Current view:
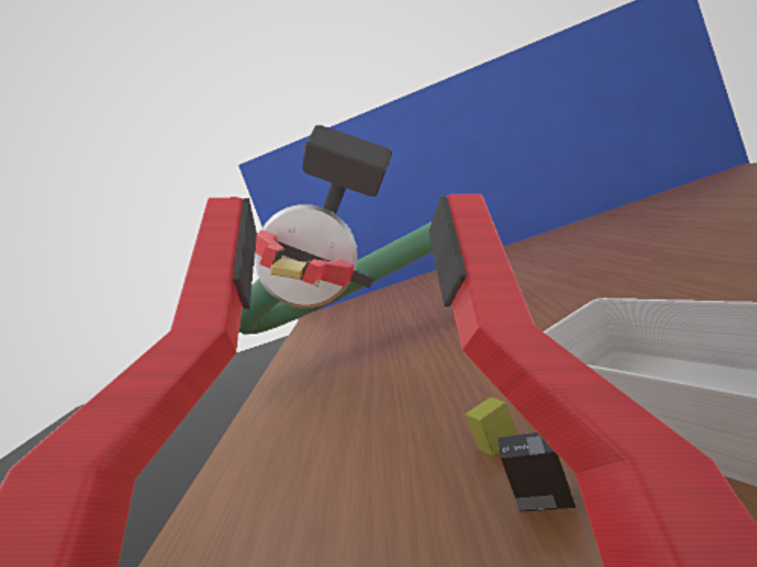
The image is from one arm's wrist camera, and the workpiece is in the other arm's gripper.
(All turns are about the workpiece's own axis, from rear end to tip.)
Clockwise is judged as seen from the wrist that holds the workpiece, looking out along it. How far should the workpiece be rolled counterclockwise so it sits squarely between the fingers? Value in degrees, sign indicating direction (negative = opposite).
11
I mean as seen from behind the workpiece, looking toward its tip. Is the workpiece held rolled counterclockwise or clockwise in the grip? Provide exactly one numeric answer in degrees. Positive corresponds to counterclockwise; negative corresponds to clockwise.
-11
